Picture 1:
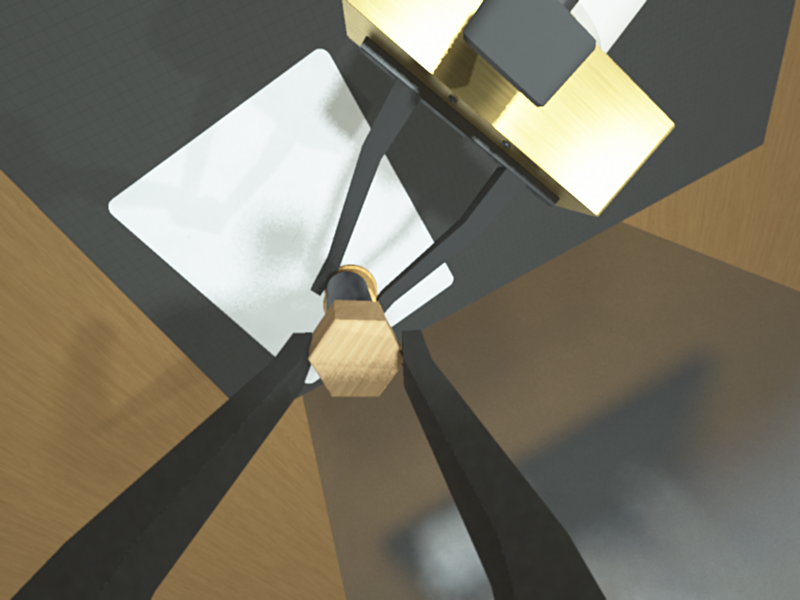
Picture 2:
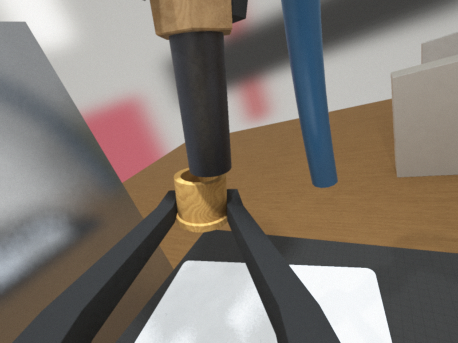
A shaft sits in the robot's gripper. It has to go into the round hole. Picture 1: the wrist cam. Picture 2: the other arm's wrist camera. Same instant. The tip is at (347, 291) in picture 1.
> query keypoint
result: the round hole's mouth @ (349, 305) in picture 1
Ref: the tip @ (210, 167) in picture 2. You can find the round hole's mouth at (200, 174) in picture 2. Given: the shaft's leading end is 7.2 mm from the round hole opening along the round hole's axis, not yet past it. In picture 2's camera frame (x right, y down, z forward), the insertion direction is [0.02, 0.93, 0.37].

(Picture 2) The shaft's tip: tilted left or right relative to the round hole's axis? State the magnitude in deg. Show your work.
Tip at (210, 167)
50 mm back along its center line: (199, 62)
If it were straight, that would be at (205, 62)
The difference has a component of 6.4 px left
At about 2.29 px/mm, that's 6.4 / 2.29 = 2.8 mm
Its rear end leans asin(2.8 / 50) = 3° that way, so its tip points right
=> 3° right

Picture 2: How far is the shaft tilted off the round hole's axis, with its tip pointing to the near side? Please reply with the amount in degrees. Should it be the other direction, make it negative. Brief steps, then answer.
If it were straight, the shaft would be seen about 71° from end-on
It's seen about 66° from end-on
Its rear end leans 71 - 66 = 5° to the near side, so its tip points to the far side
=> -5

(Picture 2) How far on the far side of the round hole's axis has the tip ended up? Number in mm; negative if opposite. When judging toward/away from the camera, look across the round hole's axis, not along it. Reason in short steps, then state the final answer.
Picture 2: tip at (210, 167), round hole at (200, 174)
Picture 1: tip at (347, 291), round hole at (349, 305)
Let g be the gap along the axis, d the offset away from picture 2's camera, and s the offset to the right in picture 2
s ≈ 5.9 mm
In picture 2 it looks 3.3 mm out along the axis: 0.93 g + 0.36 d - 0.01 s = 3.3
In picture 1 it looks -7.4 mm out along the axis: 0.37 g + 0.86 d - 0.35 s = -7.4
Solving: g = 7.2 mm, d = -9.3 mm
=> -9.3
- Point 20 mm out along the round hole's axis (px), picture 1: (348, 319)
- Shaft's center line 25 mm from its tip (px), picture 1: (349, 306)
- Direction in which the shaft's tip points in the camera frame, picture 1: [-0.15, -0.33, 0.93]
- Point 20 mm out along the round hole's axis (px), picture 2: (197, 140)
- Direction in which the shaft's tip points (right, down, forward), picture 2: [0.07, 0.89, 0.45]
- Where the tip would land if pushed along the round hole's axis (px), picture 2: (211, 180)
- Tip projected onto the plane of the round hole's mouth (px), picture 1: (348, 287)

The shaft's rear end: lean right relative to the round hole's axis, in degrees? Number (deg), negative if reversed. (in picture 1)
5

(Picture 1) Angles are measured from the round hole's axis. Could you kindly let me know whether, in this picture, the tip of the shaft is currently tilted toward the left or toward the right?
The tip is tilted toward the left.

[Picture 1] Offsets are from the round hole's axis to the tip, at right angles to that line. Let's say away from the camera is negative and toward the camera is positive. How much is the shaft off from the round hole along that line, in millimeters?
+10.8 mm

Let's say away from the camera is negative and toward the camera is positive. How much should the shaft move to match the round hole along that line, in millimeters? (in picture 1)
-10.8 mm

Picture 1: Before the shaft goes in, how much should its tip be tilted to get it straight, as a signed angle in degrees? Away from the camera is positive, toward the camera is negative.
-3°

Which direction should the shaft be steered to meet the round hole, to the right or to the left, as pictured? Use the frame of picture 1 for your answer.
It should be steered to the right.
